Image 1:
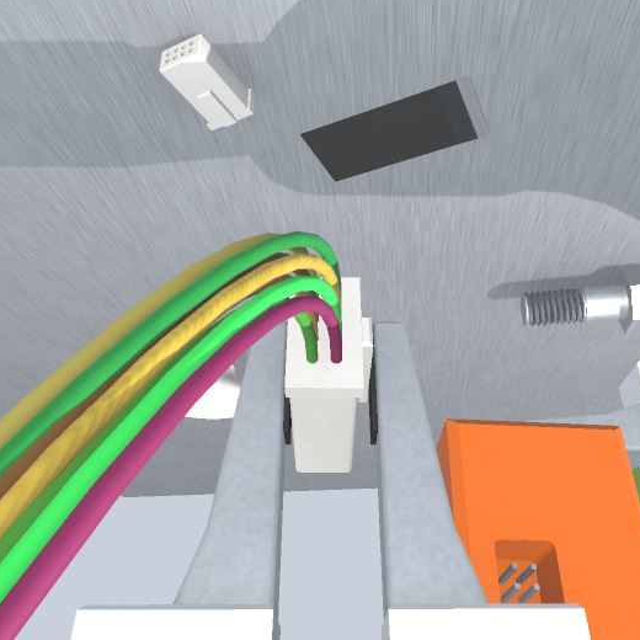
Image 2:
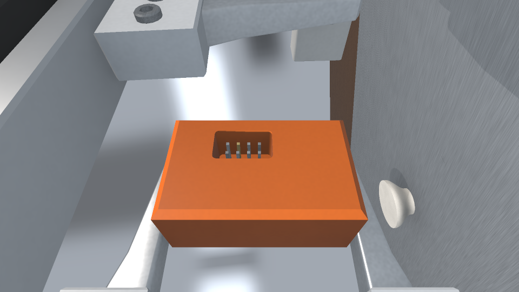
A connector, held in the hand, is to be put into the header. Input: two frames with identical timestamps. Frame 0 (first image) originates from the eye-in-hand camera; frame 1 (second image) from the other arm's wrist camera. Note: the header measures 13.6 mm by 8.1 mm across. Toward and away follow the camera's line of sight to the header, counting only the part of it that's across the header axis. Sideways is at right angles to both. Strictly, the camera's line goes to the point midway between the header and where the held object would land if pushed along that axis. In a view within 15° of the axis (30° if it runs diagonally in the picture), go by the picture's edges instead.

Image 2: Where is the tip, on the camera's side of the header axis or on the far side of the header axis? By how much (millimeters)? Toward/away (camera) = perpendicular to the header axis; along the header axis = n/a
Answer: 29.1 mm to the far side

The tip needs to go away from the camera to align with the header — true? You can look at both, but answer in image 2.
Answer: No

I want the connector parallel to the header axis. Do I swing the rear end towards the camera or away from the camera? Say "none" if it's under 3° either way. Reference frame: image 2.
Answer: none

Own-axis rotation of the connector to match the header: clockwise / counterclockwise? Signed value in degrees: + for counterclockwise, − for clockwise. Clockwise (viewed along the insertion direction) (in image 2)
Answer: -2.4
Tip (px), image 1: (324, 428)
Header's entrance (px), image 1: (531, 594)
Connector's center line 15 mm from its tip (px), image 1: (324, 372)
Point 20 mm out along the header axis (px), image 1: (584, 547)
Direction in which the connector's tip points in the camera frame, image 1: [-0.01, 0.60, 0.80]
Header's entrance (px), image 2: (243, 144)
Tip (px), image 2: (315, 53)
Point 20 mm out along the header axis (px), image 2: (237, 72)
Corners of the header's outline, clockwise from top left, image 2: (215, 130), (272, 130), (273, 158), (211, 158)
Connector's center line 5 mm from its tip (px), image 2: (318, 36)
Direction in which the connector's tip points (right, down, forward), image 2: [0.00, 0.61, 0.79]
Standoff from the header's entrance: 5.5 mm
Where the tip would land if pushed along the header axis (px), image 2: (312, 70)
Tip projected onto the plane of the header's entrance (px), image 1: (324, 445)
